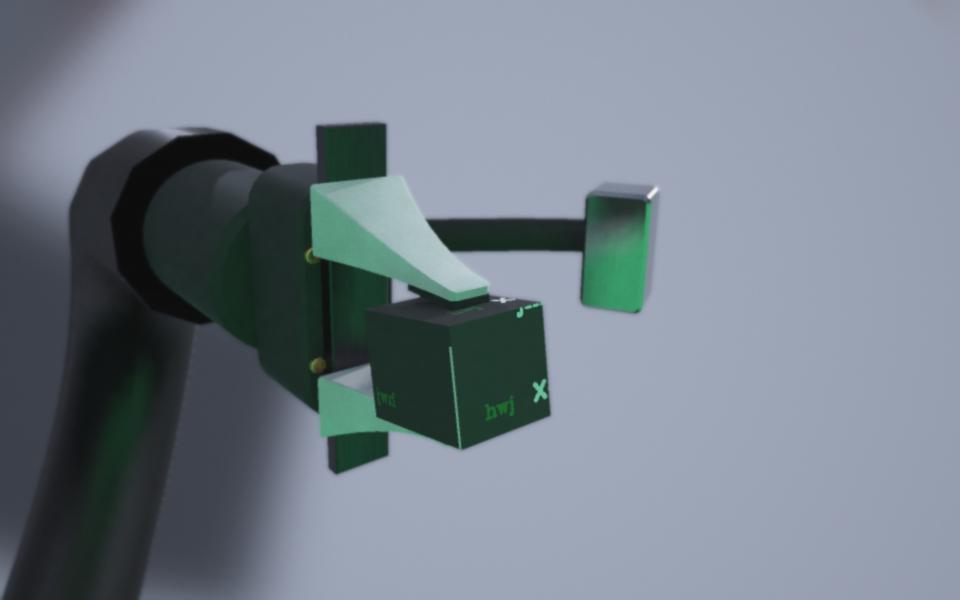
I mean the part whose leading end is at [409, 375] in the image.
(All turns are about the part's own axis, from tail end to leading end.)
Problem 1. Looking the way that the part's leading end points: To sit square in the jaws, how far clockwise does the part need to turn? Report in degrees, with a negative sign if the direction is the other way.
-11
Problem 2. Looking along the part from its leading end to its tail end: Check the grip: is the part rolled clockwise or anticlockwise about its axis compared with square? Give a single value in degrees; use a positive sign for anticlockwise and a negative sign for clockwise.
+11
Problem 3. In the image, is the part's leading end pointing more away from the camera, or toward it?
Toward
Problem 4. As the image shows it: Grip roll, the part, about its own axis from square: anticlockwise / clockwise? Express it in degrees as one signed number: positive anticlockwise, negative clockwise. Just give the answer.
+11
